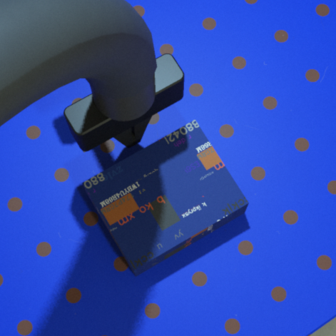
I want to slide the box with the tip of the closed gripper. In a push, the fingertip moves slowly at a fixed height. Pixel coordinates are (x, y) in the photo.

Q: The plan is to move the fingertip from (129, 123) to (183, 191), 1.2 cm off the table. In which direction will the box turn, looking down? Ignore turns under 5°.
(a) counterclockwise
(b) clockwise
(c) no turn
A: b
